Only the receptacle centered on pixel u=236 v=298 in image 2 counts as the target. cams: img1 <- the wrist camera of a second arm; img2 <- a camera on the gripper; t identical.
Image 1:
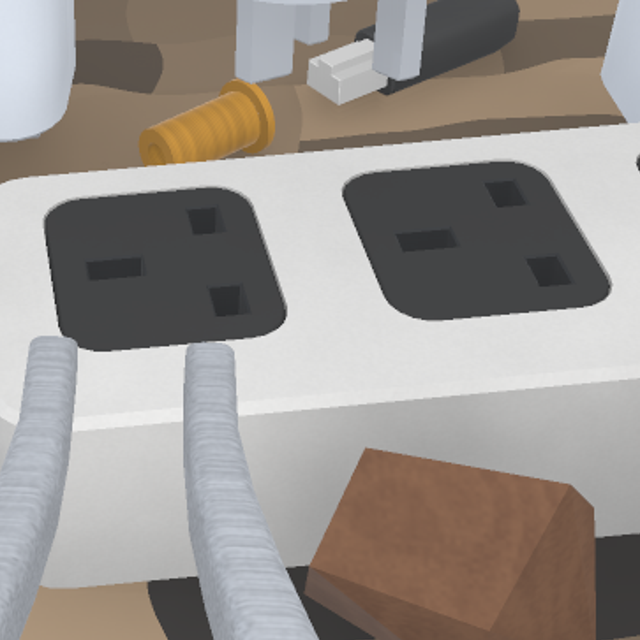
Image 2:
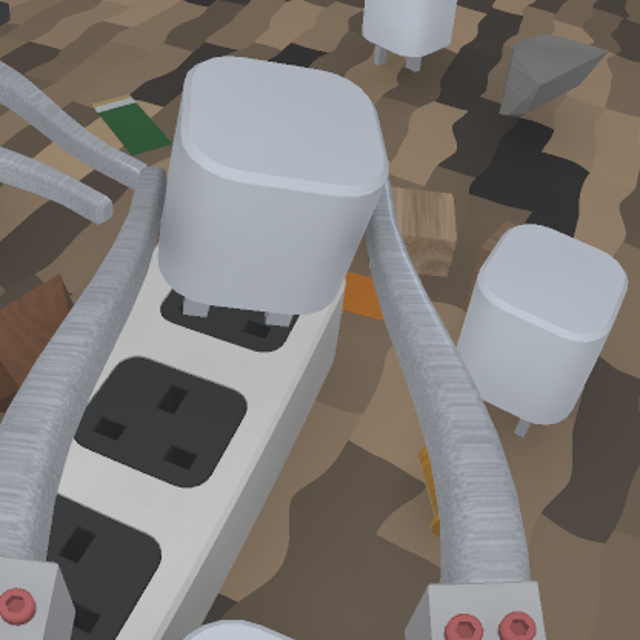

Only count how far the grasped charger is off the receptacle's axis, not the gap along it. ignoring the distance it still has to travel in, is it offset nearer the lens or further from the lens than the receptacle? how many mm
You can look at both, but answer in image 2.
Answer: nearer the lens, 25.5 mm
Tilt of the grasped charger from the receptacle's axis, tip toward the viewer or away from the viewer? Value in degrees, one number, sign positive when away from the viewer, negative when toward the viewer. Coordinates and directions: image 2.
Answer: 5.8
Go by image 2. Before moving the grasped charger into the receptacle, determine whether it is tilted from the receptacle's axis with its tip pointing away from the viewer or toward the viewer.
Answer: away
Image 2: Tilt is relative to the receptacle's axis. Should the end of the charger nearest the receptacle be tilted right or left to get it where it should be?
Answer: right
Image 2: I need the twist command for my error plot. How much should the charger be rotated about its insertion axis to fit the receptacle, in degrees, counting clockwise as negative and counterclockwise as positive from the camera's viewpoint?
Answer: -24.7°
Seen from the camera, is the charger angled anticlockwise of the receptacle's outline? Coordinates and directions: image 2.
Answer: Yes
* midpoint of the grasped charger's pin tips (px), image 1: [301, 67]
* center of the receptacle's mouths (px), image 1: [160, 263]
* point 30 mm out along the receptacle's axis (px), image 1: [162, 106]
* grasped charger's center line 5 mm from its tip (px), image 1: [303, 36]
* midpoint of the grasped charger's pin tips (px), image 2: [235, 288]
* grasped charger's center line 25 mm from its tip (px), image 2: [254, 224]
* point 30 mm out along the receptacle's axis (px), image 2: [238, 226]
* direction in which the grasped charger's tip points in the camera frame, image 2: [-0.17, 0.70, 0.70]
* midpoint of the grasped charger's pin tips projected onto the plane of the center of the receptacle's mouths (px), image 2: [234, 358]
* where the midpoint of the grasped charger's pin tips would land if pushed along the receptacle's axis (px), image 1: [288, 216]
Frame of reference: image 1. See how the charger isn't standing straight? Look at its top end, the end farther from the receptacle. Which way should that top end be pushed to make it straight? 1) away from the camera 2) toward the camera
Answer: 2
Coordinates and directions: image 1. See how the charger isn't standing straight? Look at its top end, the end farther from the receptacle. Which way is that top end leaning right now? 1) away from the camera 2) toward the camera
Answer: 1
